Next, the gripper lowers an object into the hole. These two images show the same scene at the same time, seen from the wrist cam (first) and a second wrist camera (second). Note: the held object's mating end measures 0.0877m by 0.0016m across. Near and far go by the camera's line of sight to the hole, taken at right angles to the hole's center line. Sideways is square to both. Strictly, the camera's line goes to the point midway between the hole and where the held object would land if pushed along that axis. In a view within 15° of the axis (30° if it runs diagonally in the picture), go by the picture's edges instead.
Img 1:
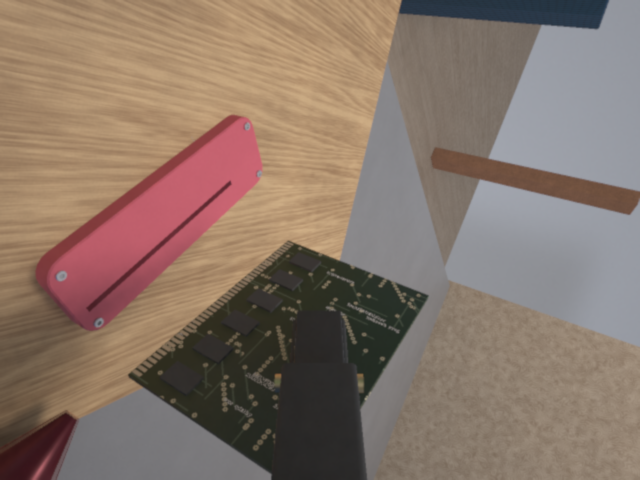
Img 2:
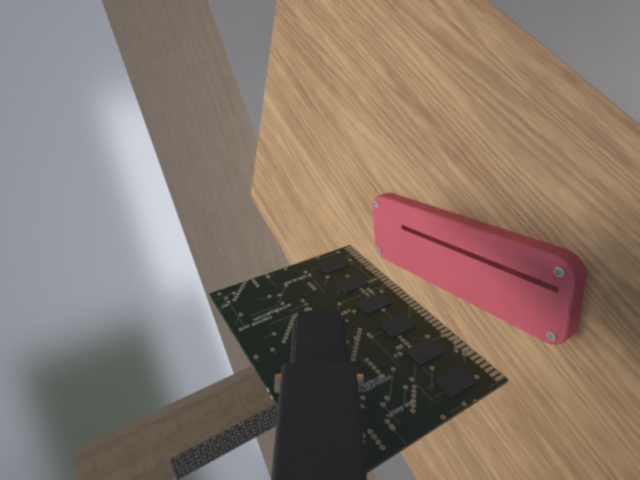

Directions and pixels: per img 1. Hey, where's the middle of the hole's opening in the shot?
[168, 237]

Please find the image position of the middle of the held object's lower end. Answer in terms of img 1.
[222, 296]

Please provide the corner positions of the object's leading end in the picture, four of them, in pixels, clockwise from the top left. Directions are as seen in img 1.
[132, 369], [285, 242], [285, 245], [134, 372]

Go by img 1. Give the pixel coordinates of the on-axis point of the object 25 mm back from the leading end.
[274, 322]

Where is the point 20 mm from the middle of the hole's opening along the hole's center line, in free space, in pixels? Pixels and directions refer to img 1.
[200, 251]

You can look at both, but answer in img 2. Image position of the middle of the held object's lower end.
[414, 301]

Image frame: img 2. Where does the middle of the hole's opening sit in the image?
[466, 253]

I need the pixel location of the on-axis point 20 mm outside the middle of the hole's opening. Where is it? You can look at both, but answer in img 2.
[434, 267]

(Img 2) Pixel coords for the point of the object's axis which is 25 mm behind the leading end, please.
[363, 324]

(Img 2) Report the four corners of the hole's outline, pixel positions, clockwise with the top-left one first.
[402, 224], [556, 286], [555, 292], [402, 229]

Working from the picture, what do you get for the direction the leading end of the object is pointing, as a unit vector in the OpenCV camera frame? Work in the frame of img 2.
[0.85, -0.28, 0.45]

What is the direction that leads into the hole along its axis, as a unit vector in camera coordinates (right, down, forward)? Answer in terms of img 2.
[0.85, -0.30, 0.44]

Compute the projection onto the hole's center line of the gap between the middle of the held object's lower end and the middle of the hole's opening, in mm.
45.0

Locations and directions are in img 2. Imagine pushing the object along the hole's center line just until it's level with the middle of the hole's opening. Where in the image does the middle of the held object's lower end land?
[492, 263]

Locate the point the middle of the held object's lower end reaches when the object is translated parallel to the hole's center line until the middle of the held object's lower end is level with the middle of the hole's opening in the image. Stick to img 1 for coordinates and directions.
[144, 259]

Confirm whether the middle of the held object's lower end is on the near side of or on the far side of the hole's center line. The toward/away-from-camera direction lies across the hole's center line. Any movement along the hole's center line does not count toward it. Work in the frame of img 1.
near side

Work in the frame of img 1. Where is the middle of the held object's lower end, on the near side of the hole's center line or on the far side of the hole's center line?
near side

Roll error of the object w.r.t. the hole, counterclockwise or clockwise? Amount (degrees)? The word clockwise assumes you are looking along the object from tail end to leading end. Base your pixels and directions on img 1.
12° clockwise

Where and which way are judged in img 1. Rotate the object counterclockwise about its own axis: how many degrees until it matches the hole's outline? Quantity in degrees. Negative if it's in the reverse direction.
12

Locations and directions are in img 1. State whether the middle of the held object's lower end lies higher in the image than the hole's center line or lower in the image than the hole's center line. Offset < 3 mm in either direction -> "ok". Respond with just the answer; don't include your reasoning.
lower

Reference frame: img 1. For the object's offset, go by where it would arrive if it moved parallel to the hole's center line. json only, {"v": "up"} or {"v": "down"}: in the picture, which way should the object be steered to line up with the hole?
{"v": "up"}
